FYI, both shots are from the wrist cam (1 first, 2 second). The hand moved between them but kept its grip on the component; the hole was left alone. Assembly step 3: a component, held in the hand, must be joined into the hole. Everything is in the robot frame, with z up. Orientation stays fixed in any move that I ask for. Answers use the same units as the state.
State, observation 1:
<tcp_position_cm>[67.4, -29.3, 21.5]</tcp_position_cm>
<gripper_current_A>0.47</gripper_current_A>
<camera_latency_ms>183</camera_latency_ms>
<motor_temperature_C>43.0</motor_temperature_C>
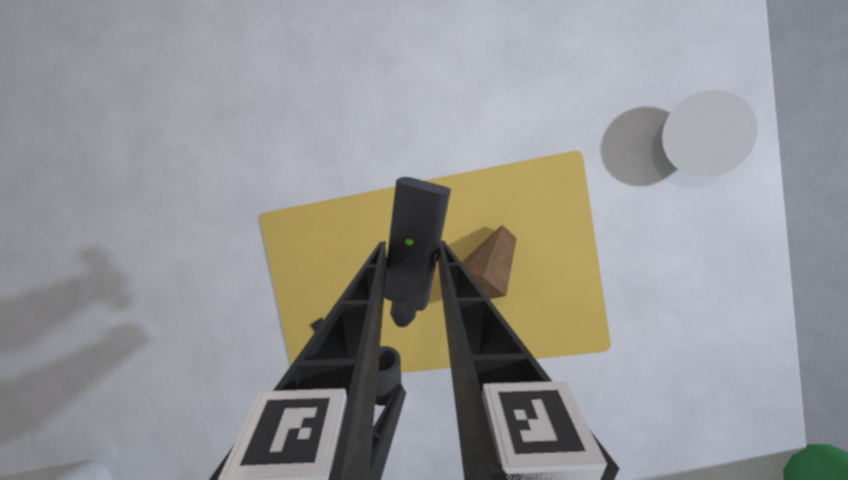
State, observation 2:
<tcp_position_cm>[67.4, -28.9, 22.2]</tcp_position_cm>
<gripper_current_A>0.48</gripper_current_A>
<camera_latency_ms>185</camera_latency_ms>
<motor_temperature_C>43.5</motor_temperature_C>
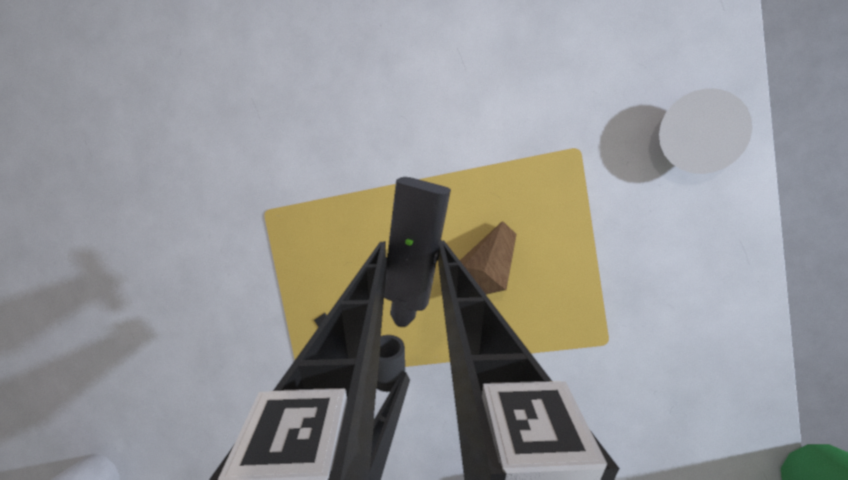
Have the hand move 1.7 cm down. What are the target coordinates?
[67.4, -28.9, 20.5]
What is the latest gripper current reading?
0.48 A
